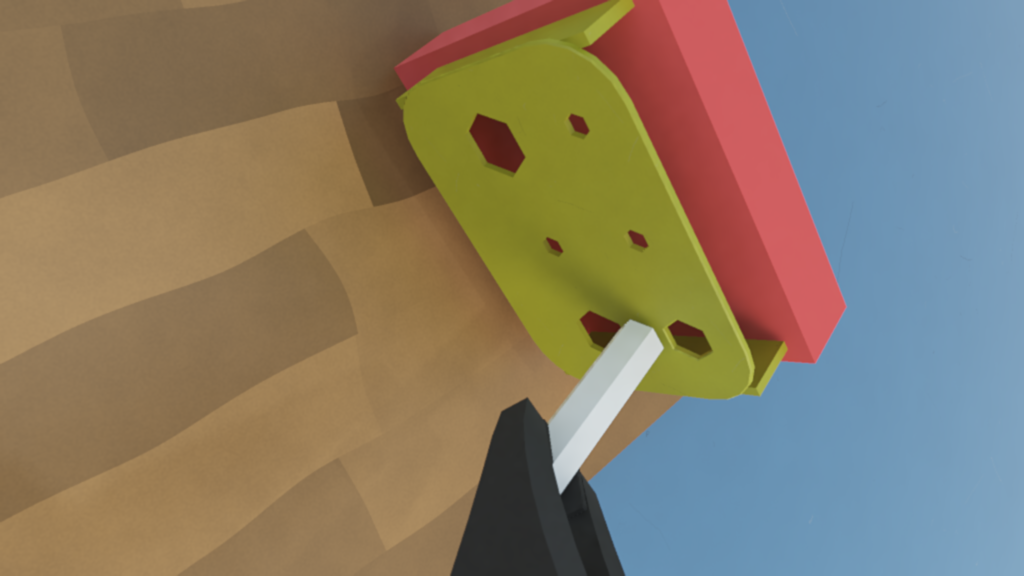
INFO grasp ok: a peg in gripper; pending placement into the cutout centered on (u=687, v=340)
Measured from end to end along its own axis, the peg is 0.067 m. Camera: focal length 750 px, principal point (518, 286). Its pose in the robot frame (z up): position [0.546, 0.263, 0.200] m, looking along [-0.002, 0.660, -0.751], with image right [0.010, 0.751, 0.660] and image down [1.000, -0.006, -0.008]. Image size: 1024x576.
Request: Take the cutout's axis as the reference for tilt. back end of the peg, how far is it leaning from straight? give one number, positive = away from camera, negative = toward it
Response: -4.4°
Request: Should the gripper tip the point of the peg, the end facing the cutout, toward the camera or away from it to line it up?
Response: Toward the camera
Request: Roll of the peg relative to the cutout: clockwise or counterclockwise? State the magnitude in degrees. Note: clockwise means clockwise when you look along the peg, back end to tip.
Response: 3.3° counterclockwise
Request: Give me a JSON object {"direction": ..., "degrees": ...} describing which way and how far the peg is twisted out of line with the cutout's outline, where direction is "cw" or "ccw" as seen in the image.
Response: {"direction": "ccw", "degrees": 3.3}
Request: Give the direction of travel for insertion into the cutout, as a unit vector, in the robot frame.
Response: [-0.63, 0.78, 0.00]
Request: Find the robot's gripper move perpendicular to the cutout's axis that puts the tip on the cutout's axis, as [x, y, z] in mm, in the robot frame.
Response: [0.9, 0.7, 13.8]
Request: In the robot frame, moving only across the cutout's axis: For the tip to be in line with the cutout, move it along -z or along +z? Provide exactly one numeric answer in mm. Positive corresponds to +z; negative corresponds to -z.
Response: 13.8
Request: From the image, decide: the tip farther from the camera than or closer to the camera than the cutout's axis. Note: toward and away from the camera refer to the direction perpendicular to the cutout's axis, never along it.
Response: Farther
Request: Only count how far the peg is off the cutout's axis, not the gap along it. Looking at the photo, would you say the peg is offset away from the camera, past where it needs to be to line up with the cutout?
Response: Yes
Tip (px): (640, 339)
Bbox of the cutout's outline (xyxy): [664, 321, 710, 359]
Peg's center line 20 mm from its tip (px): (604, 388)
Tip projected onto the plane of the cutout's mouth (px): (643, 335)
